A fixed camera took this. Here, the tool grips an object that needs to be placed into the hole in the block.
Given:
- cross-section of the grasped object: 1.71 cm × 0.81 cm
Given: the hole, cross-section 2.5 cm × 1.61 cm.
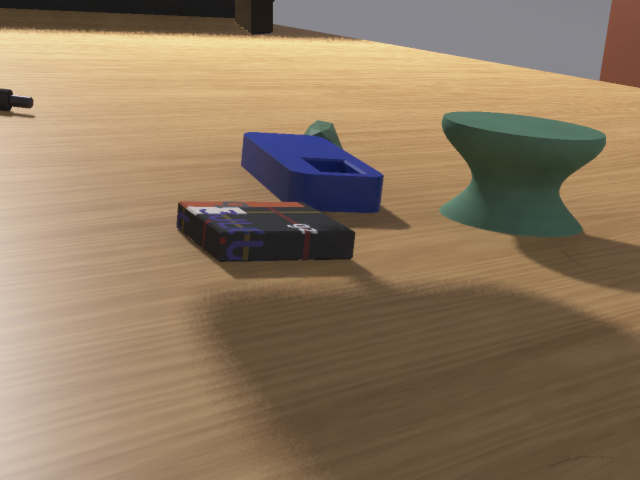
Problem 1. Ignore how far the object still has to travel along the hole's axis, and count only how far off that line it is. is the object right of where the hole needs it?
no
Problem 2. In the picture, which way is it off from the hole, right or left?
left
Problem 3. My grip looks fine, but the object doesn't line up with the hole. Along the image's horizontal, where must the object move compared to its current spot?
To the right of it.
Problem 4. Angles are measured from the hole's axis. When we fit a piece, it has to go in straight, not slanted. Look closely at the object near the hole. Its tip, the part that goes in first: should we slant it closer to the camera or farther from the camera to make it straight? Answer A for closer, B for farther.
A
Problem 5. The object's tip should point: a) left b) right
a
